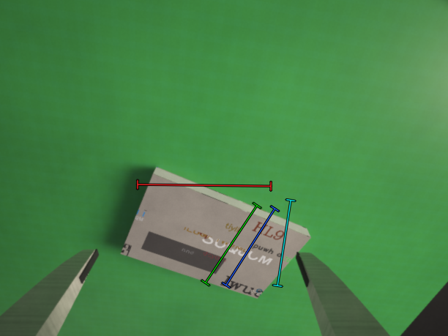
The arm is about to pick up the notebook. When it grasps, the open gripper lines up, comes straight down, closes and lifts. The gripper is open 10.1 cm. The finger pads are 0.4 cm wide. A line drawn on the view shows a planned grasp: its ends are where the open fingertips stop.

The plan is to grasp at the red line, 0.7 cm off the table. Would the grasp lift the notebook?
No
